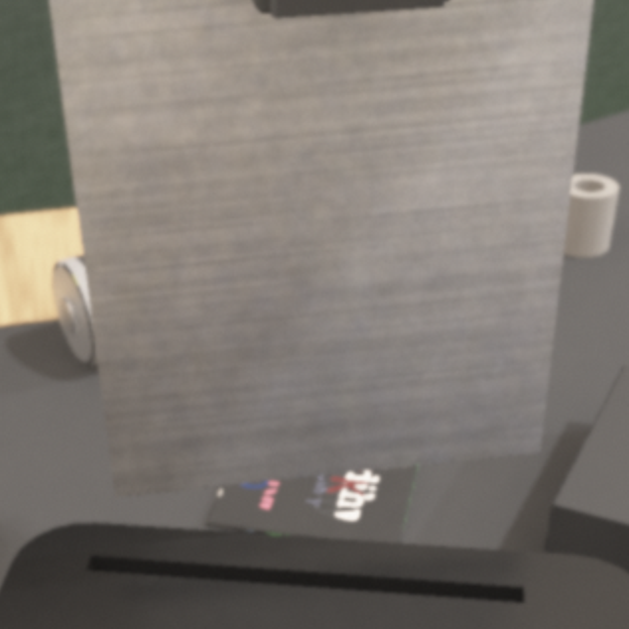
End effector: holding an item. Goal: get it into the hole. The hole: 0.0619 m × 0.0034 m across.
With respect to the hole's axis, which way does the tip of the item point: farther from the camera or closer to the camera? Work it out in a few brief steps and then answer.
If it were straight, the item would be seen about 53° from end-on
It's seen about 56° from end-on
Its upper end leans 56 - 53 = 3° farther from the camera, so its tip points closer to the camera
=> closer

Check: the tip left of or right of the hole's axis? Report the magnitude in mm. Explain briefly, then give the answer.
Tip at x=327, y=470, hole at x=300, y=578
Gap along the axis ≈ 10.4 mm
Pushed straight in, it lands at x=326, y=526
Its miss has a component of 26.0 px right
Scale that way ≈ 6.91 px/mm
Offset = 26.0 / 6.91 = 3.8 mm
=> 3.8 mm right

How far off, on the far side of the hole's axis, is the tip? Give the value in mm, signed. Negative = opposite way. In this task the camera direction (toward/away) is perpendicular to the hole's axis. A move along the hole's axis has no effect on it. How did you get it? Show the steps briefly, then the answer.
Tip at x=327, y=470, hole at x=300, y=578
Gap along the axis ≈ 10.4 mm
Pushed straight in, it lands at x=326, y=526
Its miss has a component of 52.2 px farther from the camera
Scale that way ≈ 4.46 px/mm
Offset = 52.2 / 4.46 = 11.7 mm
=> 11.7

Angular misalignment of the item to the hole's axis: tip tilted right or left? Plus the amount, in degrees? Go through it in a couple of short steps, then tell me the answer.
Tip at x=327, y=470
50 mm back along its center line: x=325, y=123
If it were straight, that would be at x=333, y=129
The difference has a component of 7.7 px left
At about 8.47 px/mm, that's 7.7 / 8.47 = 0.9 mm
Its upper end leans asin(0.9 / 50) = 1° that way, so its tip points right
=> 1° right

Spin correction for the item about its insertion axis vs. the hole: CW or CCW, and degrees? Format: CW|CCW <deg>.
CW 15

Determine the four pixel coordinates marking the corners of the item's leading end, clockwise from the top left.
x=115, y=487, x=534, y=443, x=539, y=453, x=115, y=497

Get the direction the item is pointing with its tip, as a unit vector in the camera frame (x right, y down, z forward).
[0.07, 0.81, 0.59]

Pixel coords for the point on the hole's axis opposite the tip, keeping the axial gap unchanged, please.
x=300, y=521

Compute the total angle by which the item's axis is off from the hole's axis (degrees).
3
